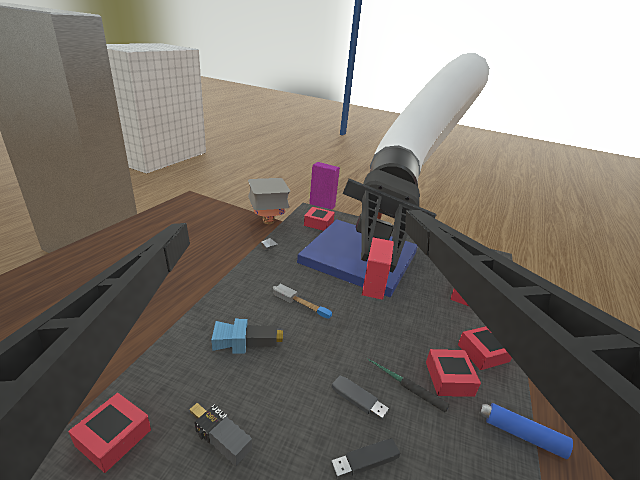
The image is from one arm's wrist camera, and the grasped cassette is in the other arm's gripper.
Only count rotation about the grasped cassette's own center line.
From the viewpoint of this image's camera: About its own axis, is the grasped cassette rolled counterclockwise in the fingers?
Yes
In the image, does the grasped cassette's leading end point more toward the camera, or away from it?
Toward
